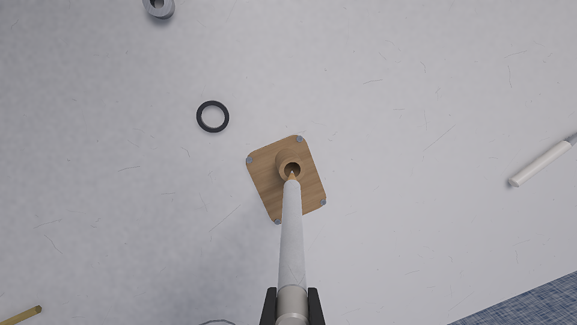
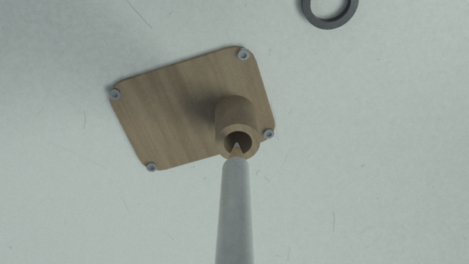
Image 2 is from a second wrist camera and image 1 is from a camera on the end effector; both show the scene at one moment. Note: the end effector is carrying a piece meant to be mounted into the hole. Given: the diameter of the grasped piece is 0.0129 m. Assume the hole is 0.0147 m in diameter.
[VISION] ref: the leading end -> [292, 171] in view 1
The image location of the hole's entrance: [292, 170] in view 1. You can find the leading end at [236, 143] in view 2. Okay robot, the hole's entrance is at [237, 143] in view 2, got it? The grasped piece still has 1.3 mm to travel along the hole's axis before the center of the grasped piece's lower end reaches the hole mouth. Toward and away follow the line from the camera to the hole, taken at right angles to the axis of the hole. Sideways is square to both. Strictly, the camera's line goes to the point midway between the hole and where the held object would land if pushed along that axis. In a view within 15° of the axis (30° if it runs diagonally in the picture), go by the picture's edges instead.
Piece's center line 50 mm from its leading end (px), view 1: [292, 199]
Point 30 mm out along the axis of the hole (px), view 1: [299, 182]
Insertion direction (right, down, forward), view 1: [-0.16, -0.30, 0.94]
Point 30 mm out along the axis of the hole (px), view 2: [241, 178]
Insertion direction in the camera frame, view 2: [-0.05, -0.53, 0.85]
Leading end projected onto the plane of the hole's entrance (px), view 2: [236, 142]
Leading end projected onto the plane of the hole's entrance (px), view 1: [291, 170]
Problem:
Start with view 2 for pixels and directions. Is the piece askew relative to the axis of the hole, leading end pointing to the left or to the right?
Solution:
Right
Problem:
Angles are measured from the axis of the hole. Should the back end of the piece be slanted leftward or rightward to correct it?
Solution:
It should be slanted rightward.
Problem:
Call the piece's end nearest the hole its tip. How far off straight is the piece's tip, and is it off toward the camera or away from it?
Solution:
11°, away from the camera
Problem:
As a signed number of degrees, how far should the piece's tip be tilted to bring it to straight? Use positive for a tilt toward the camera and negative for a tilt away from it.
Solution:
+11°
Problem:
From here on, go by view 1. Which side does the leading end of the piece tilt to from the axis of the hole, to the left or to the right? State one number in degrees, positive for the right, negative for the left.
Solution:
11
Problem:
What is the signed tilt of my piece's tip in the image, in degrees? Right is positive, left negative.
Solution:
11°
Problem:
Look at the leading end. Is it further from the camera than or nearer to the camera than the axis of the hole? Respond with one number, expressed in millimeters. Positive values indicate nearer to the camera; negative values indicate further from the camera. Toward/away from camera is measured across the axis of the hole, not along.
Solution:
-0.3
